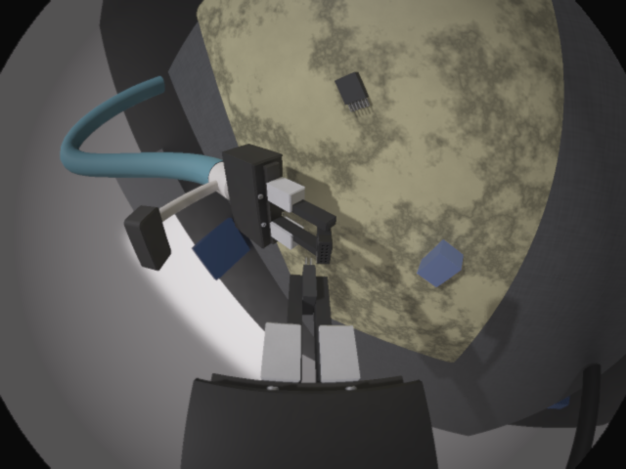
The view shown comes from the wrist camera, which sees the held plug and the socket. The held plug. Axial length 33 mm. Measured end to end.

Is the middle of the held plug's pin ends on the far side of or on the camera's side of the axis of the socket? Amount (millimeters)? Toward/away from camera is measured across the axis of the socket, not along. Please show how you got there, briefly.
Tip at (307, 267), socket at (324, 254)
Gap along the axis ≈ 17.7 mm
Pushed straight in, it lands at (307, 249)
Its miss has a component of 5.2 px towards the camera
Scale that way ≈ 0.91 px/mm
Offset = 5.2 / 0.91 = 5.7 mm
=> 5.7 mm to the camera's side
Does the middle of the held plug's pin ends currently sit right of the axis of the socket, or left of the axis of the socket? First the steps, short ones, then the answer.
Tip at (307, 267), socket at (324, 254)
Gap along the axis ≈ 17.7 mm
Pushed straight in, it lands at (307, 249)
Its miss has a component of 16.5 px left
Scale that way ≈ 1.28 px/mm
Offset = 16.5 / 1.28 = 12.9 mm
=> Left
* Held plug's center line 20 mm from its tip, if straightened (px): (307, 289)
